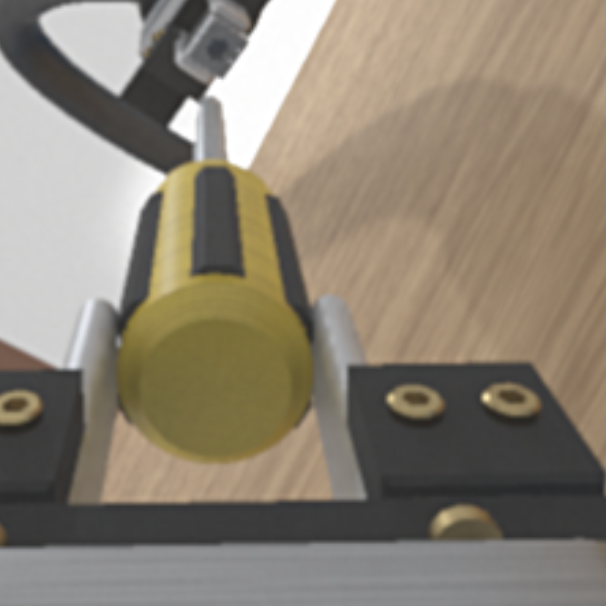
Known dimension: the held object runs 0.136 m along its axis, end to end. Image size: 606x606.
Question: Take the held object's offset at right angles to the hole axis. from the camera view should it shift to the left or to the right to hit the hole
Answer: to the right
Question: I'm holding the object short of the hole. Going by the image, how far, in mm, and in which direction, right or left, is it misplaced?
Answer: 5.1 mm, left
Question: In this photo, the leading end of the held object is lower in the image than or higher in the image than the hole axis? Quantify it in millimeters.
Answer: Lower, 5.1 mm
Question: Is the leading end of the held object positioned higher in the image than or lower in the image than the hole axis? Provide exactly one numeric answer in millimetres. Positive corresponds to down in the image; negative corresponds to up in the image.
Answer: 5.1
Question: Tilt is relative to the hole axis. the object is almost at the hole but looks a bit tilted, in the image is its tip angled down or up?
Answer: its tip is angled down.
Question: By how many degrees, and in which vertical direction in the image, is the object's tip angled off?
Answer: 2° down
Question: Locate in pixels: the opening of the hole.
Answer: (218, 50)
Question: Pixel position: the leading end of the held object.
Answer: (210, 107)
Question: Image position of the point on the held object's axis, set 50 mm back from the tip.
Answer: (211, 163)
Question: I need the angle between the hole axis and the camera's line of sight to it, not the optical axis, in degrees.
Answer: 12 degrees
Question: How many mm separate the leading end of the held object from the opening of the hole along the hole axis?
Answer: Hard to tell from nearly end-on: roughly 30 to 59 mm. A side view would settle it.
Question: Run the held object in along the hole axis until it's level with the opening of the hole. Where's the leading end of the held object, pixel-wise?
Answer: (202, 65)
